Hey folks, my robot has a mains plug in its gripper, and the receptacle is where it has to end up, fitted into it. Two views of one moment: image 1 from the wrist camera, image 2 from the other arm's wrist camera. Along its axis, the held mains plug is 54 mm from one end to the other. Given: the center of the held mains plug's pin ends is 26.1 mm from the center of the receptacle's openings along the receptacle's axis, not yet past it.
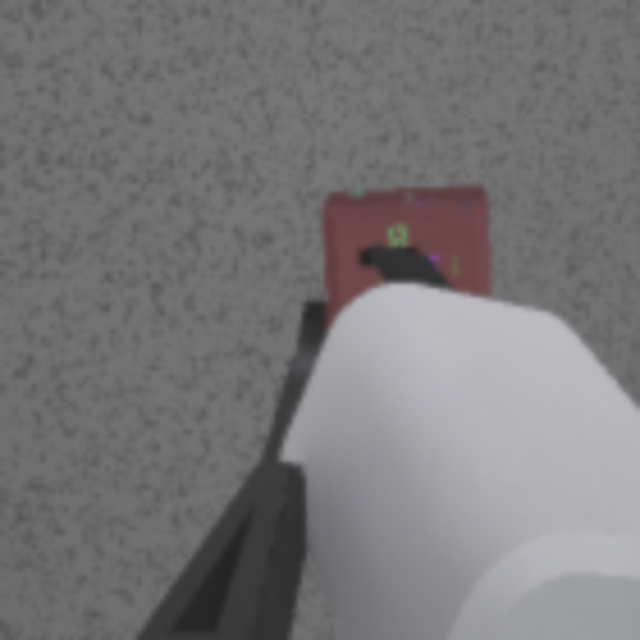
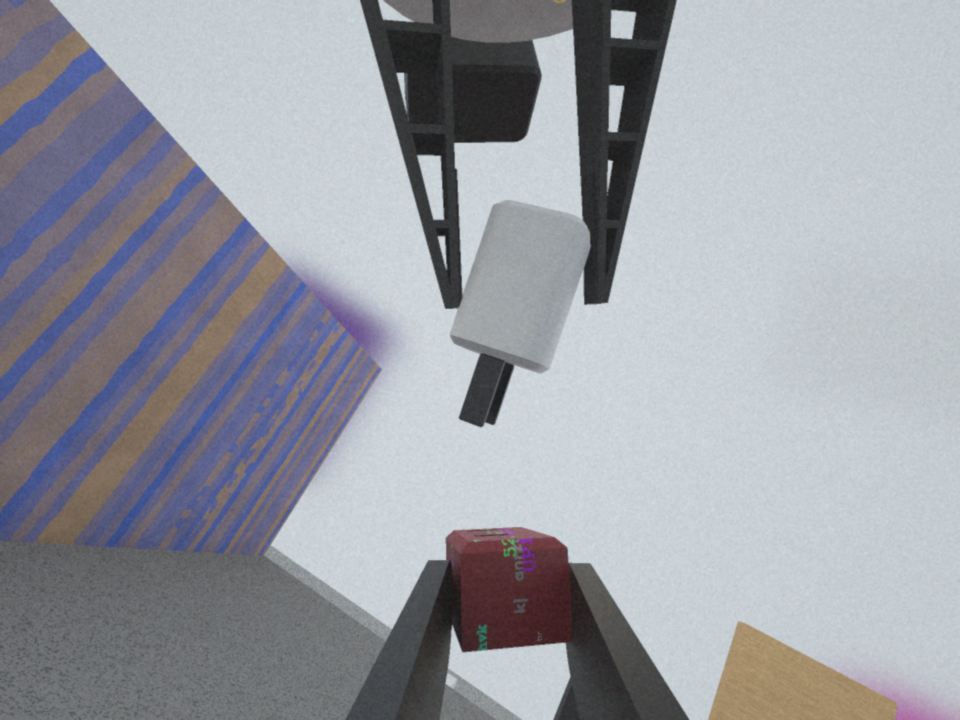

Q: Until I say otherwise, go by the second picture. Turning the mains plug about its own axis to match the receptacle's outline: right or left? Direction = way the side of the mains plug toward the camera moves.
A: right
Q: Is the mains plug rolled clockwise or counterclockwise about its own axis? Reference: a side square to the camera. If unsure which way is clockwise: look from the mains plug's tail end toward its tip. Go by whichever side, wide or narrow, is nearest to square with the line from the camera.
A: clockwise
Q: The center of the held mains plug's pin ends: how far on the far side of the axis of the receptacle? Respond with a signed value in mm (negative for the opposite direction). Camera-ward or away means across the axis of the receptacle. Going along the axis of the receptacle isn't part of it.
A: 5.5
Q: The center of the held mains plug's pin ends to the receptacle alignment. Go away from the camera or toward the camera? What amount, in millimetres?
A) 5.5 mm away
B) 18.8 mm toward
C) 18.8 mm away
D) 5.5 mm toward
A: D
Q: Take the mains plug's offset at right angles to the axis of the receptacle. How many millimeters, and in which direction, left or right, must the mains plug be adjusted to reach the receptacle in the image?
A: 1.4 mm, right
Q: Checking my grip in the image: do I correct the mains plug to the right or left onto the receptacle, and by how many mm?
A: Right, 1.4 mm
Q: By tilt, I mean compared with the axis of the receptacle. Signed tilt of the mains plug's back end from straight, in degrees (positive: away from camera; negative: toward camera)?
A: -15°
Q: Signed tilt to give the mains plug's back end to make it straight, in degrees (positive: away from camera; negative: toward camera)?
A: +15°
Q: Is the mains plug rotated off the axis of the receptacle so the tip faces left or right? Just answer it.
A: left
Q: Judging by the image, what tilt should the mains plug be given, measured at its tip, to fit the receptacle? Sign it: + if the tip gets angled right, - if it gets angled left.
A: 20°
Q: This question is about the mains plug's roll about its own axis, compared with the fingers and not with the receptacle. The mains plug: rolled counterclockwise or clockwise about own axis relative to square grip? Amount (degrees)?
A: 26° clockwise
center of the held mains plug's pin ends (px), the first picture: (376, 308)
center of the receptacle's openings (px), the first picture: (391, 306)
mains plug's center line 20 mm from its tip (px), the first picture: (439, 415)
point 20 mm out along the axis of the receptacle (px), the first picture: (385, 346)
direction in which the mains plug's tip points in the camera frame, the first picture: [-0.40, -0.38, 0.83]
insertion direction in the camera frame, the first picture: [-0.10, -0.11, 0.99]
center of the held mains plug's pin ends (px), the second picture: (477, 422)
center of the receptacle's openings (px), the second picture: (486, 532)
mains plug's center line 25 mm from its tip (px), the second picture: (508, 329)
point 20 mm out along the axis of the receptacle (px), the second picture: (483, 444)
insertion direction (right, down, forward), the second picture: [0.03, 0.97, -0.25]
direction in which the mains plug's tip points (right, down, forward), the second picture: [-0.32, 0.95, 0.01]
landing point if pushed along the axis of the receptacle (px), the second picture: (480, 530)
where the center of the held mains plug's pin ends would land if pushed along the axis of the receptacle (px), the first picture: (385, 262)
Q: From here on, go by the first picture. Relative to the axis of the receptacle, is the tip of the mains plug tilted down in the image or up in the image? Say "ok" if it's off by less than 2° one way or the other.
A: up
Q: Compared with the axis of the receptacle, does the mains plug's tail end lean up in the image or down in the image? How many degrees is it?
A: 17° down
